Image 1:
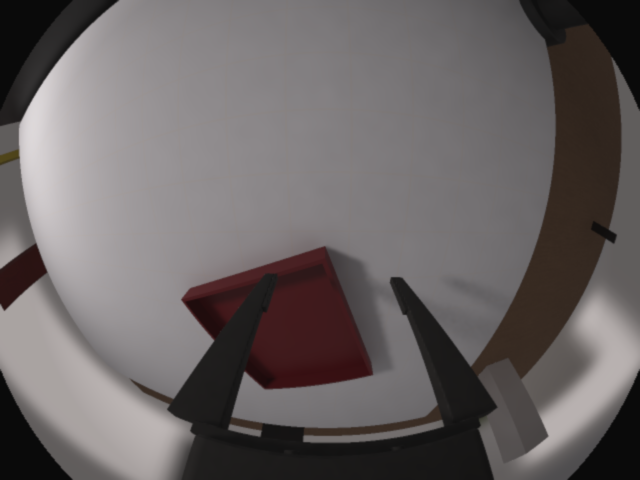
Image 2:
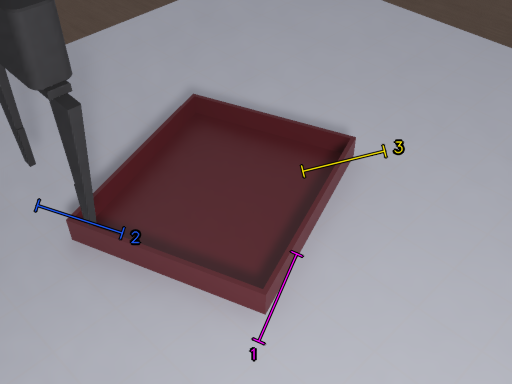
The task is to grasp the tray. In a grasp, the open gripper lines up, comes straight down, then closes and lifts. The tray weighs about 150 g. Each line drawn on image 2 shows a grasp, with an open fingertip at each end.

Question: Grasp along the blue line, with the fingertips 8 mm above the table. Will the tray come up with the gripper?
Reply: Yes.

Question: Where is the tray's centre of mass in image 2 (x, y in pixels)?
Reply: (223, 190)
